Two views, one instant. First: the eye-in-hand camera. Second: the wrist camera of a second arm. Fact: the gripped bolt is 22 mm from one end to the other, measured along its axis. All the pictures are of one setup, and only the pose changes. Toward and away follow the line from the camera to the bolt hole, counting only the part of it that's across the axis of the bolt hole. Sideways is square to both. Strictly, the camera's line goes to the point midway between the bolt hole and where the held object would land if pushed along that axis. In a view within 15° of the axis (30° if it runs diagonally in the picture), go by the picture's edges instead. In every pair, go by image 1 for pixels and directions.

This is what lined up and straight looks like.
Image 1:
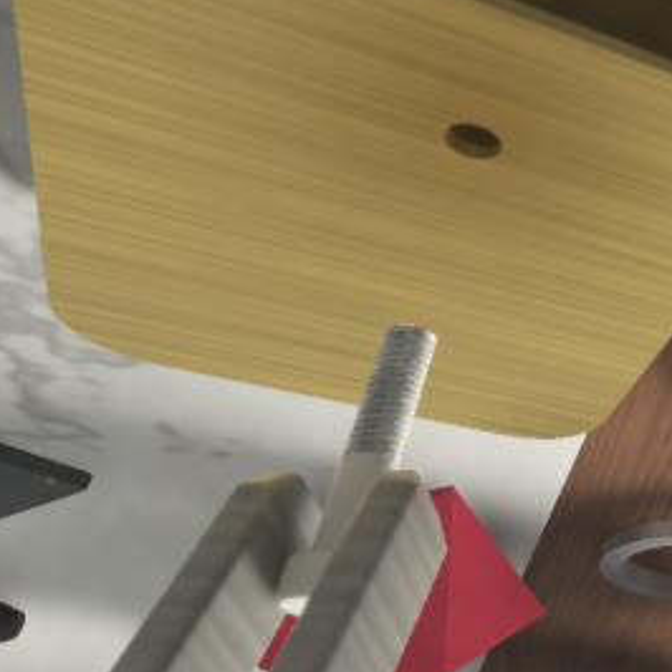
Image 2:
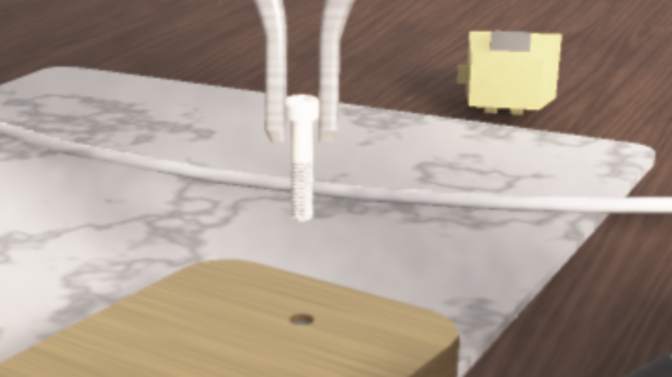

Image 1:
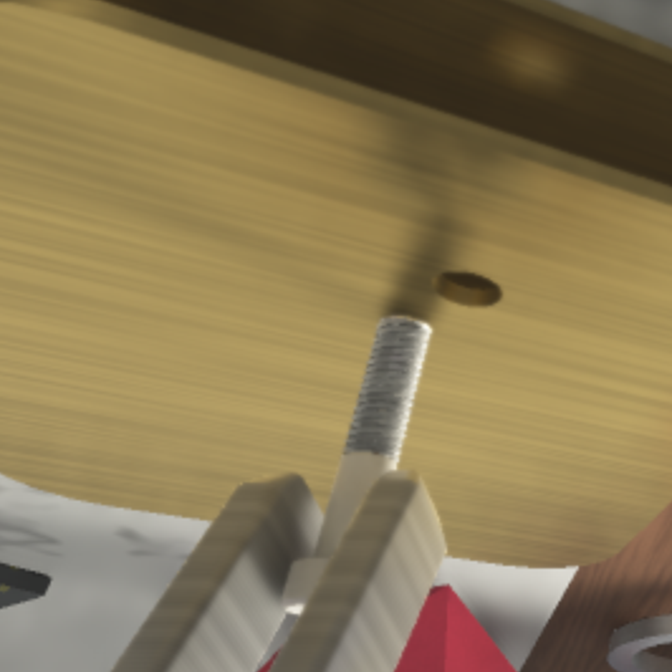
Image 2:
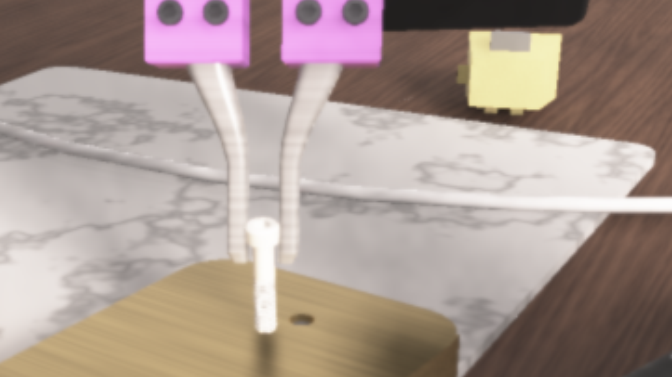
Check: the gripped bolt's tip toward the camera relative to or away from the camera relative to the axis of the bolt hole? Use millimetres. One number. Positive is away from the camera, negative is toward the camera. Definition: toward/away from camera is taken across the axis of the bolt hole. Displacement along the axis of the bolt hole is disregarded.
7.1

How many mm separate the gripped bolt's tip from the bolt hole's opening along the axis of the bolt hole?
0.4 mm
